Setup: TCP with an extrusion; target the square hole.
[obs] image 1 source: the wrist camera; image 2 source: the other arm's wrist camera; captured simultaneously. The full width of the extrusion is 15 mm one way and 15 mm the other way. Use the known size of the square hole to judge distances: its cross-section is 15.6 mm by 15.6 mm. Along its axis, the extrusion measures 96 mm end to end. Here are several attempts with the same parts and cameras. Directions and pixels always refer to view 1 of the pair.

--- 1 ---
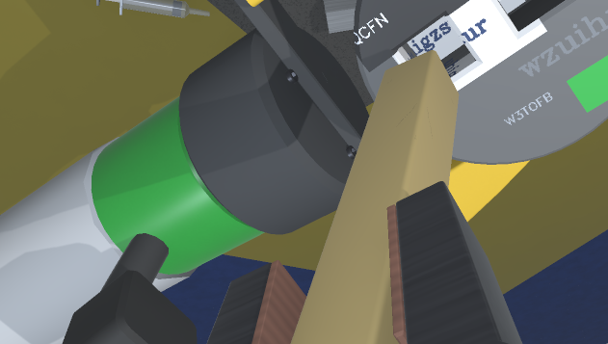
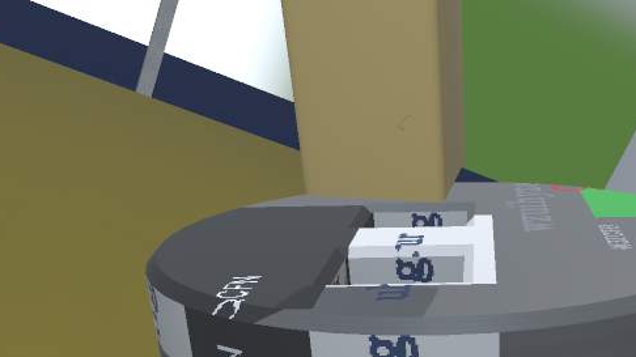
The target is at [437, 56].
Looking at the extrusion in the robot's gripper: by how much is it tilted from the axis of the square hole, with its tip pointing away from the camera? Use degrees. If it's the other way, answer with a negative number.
-5
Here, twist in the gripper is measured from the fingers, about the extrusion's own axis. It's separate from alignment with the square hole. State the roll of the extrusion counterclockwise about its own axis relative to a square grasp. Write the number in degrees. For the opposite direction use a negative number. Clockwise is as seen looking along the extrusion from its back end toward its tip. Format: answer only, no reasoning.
0
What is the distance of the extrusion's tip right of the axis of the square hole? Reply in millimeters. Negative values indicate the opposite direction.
-5.0
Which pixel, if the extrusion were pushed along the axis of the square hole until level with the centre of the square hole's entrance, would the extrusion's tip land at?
[420, 68]
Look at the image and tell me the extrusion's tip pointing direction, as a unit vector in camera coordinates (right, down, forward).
[0.18, -0.56, 0.81]
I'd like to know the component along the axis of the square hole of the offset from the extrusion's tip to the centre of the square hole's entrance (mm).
11.7

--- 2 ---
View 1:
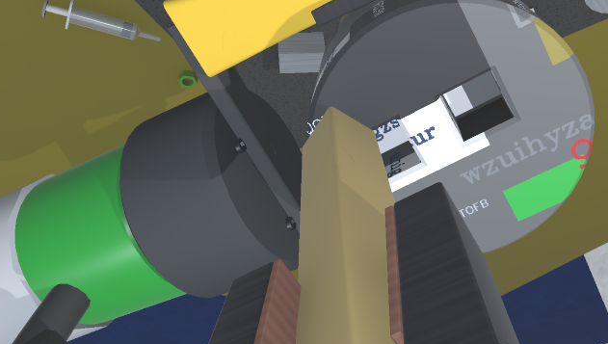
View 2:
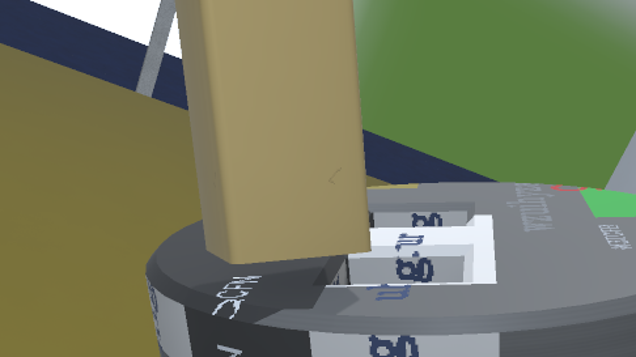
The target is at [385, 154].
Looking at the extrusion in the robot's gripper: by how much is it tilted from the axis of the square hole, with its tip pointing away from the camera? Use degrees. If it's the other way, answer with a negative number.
4
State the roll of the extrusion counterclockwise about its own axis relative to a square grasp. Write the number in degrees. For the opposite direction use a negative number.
27
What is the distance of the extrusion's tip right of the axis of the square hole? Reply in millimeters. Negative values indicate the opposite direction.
-13.0
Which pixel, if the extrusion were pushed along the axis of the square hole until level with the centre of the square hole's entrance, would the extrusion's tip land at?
[339, 135]
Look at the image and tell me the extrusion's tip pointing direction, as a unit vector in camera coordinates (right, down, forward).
[-0.09, -0.37, 0.92]
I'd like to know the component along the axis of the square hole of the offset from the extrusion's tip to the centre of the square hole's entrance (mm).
3.9

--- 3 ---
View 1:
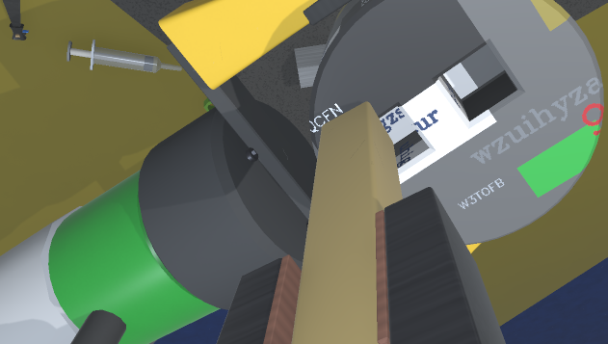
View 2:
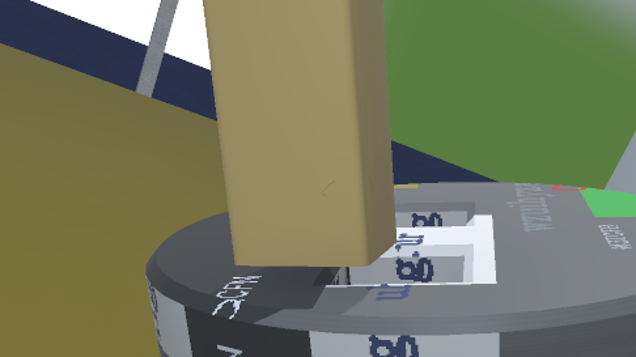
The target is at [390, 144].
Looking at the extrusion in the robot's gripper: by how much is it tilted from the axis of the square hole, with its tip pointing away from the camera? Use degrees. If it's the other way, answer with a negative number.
2
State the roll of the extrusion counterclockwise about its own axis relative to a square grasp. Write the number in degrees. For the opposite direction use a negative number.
0
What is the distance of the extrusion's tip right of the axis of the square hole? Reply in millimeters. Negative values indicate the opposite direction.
-9.2
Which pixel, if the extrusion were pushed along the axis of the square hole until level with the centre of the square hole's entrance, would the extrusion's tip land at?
[358, 131]
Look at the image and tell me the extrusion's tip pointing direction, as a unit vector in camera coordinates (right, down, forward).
[-0.03, -0.39, 0.92]
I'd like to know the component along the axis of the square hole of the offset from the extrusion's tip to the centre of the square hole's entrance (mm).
2.8
